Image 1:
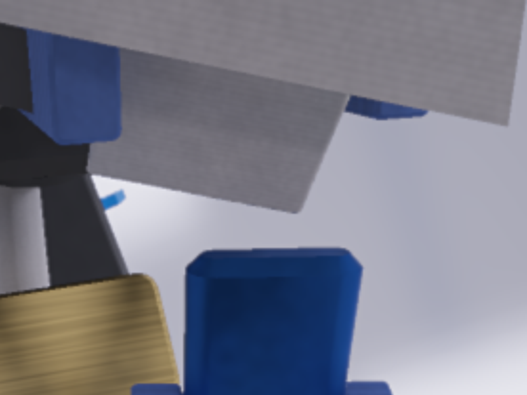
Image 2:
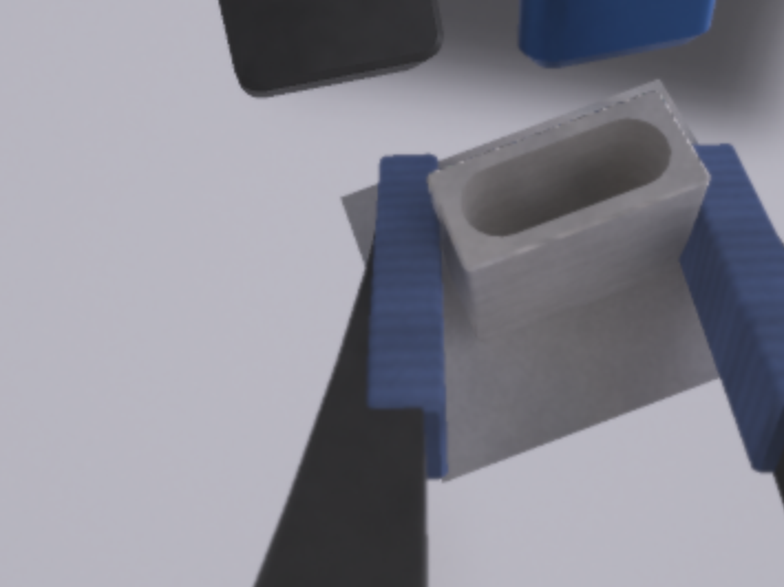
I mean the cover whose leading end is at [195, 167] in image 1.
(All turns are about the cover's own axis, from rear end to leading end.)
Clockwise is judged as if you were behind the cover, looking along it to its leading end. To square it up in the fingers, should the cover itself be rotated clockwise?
No
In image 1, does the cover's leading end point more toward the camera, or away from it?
Away
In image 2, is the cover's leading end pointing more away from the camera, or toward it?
Toward
